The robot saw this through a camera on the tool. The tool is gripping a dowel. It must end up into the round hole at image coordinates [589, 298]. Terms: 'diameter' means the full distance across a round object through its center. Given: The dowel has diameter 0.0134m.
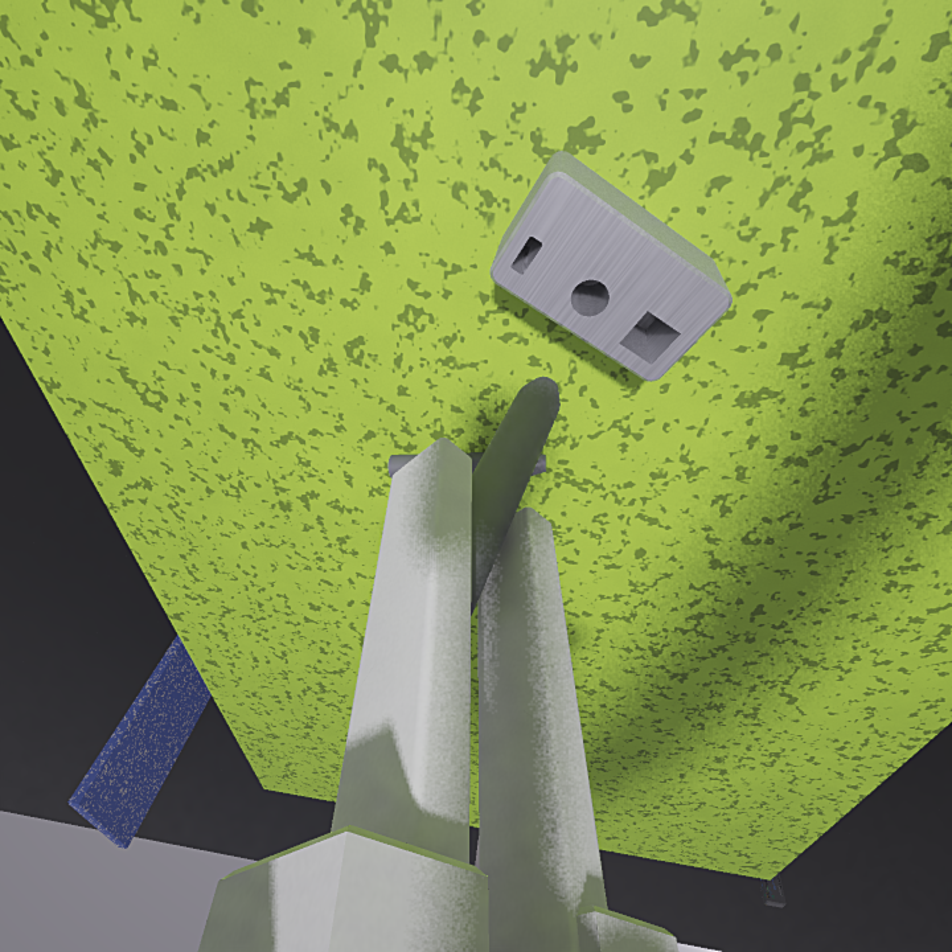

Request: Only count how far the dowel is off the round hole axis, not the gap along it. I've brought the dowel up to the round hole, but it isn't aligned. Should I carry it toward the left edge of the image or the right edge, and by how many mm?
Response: The right edge, 13.3 mm
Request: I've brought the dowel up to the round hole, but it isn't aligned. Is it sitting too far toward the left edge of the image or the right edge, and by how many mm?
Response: The left edge, 13.3 mm
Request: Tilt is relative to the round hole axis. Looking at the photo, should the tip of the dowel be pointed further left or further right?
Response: It should be pointed further left.
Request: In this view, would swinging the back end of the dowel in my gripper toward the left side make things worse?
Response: Yes
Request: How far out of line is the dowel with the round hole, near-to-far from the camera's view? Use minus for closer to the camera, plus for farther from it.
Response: +8.0 mm
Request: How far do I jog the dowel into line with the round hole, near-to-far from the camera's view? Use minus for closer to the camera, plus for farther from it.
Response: -8.0 mm
